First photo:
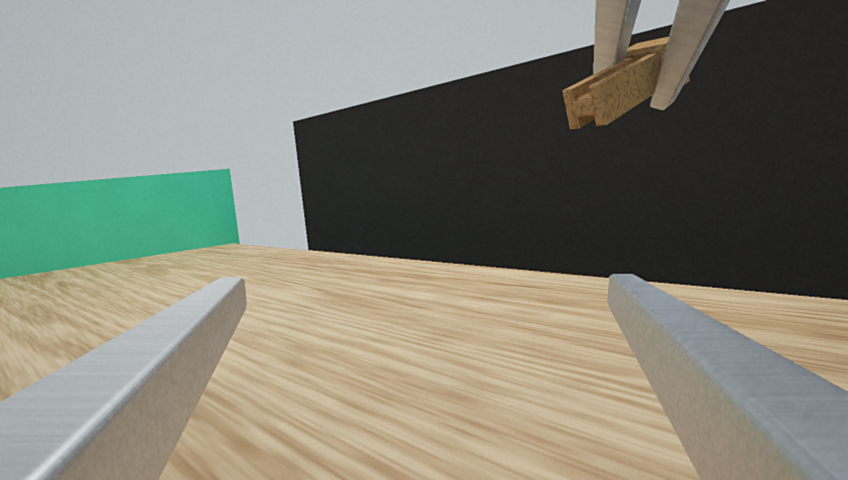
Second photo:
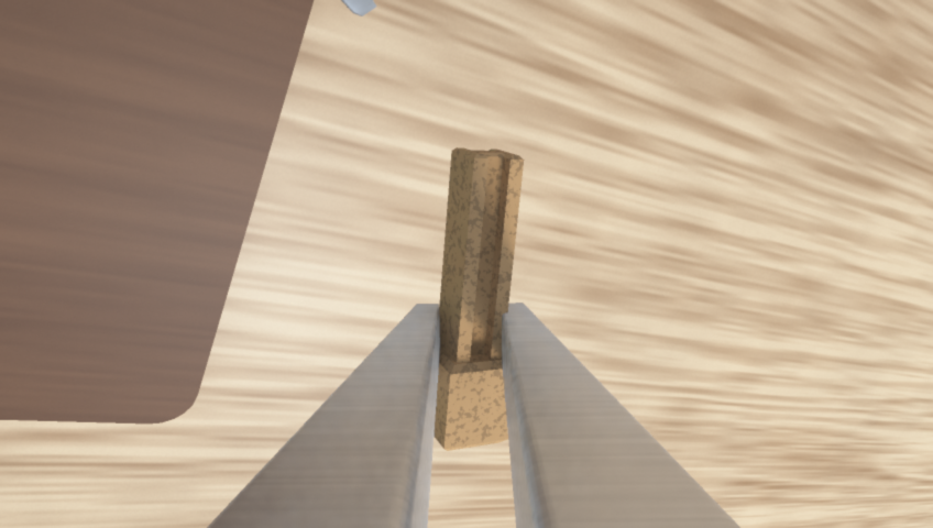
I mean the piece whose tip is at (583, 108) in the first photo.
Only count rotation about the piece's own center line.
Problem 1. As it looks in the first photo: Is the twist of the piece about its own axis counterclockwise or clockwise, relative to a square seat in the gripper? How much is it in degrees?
25° counterclockwise
